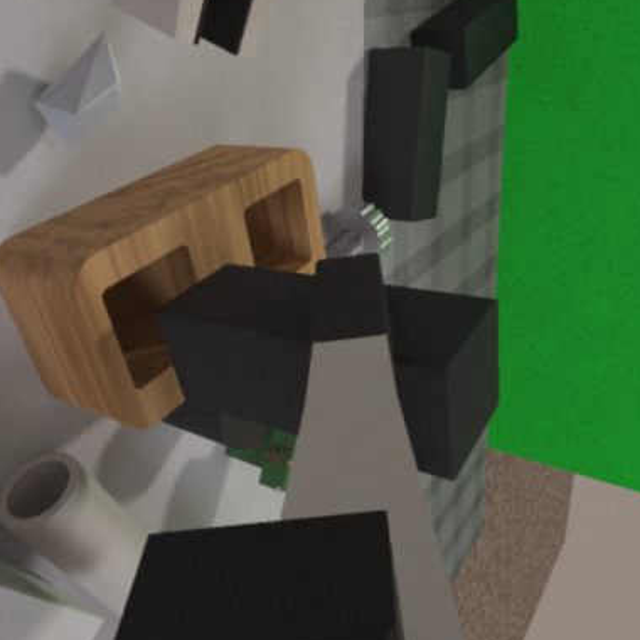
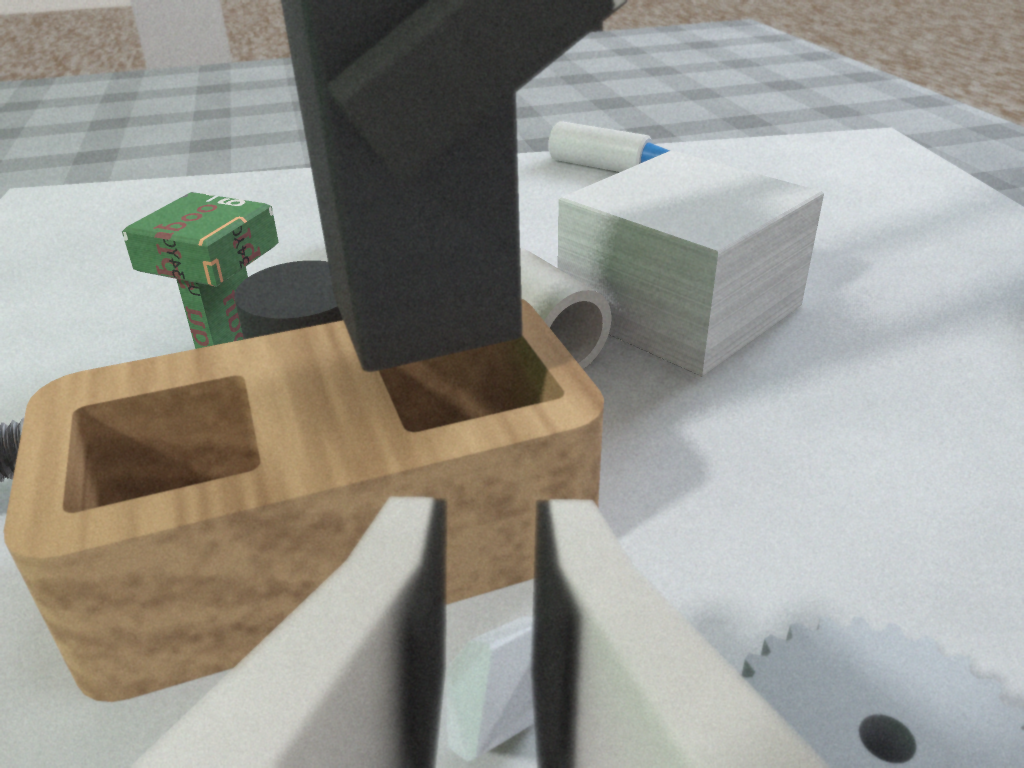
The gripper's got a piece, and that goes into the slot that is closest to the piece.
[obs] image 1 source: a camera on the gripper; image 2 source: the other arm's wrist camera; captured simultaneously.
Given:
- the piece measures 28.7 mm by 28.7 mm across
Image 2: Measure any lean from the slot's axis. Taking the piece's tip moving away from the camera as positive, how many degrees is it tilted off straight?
2°

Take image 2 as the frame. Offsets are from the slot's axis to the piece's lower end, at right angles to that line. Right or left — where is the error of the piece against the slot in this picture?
Left

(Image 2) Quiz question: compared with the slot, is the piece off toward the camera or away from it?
Away from it
